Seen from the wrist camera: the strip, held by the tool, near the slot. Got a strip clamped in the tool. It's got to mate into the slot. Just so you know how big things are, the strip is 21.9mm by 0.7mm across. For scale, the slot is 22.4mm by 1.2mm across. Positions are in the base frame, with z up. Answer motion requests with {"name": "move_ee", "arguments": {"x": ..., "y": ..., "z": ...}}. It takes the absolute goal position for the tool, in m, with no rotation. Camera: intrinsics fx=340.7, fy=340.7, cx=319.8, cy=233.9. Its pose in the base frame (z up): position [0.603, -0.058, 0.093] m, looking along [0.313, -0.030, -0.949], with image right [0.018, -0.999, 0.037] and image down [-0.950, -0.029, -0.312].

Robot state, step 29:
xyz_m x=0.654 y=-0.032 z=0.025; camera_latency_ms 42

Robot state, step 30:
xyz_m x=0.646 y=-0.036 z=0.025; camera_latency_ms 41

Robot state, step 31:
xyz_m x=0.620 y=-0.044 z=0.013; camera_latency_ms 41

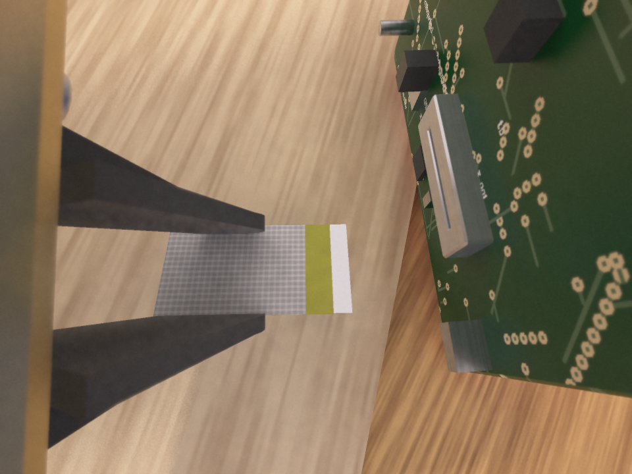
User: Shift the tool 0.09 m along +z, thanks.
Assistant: {"name": "move_ee", "arguments": {"x": 0.620, "y": -0.044, "z": 0.103}}
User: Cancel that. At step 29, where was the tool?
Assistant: x=0.654 y=-0.032 z=0.025
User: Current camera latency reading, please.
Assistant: 41 ms
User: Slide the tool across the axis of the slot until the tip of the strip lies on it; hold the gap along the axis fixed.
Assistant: {"name": "move_ee", "arguments": {"x": 0.634, "y": -0.043, "z": 0.029}}
